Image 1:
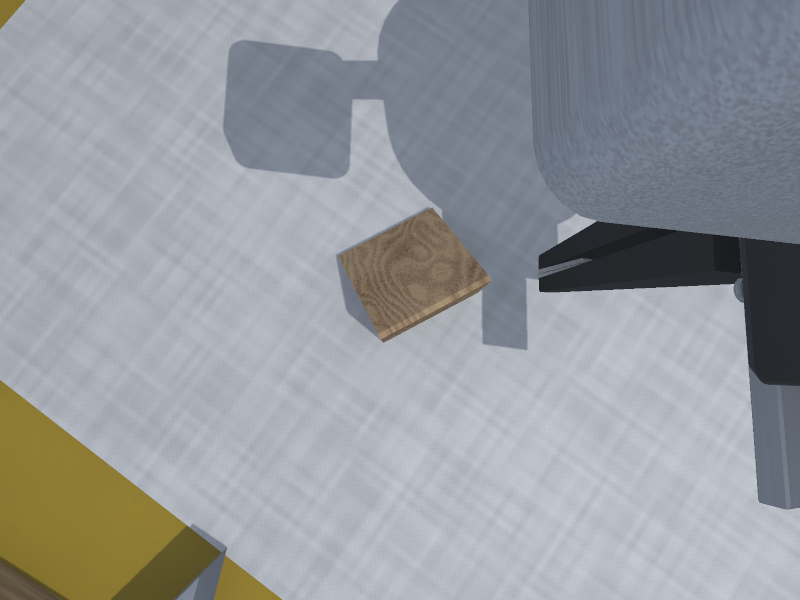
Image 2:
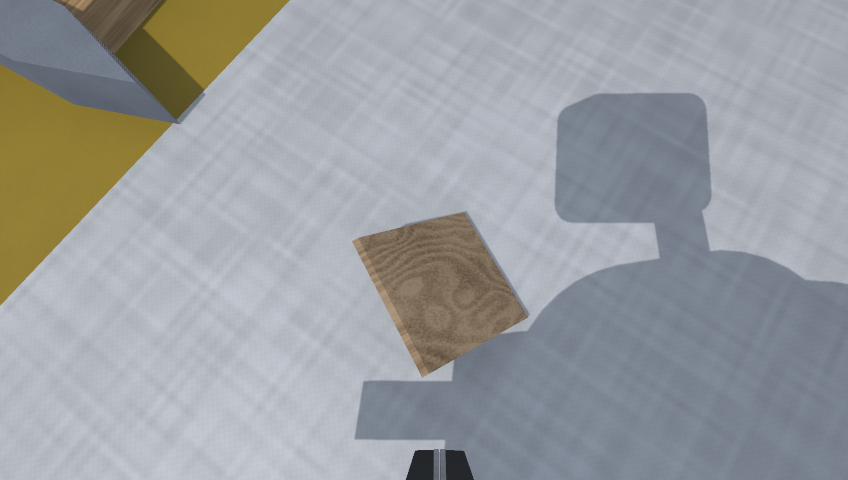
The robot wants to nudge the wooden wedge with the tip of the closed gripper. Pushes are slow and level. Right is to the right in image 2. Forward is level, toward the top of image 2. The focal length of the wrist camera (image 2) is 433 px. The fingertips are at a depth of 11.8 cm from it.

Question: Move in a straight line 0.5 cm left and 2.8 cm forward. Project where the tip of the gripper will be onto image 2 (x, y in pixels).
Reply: [420, 351]

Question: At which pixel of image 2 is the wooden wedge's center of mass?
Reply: [431, 293]

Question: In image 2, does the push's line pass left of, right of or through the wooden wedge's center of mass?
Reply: Left of it

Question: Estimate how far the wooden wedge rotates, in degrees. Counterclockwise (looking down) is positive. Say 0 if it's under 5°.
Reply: -6

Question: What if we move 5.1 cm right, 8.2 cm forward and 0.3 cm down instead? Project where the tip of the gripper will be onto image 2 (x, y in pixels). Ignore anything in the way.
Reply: [594, 180]
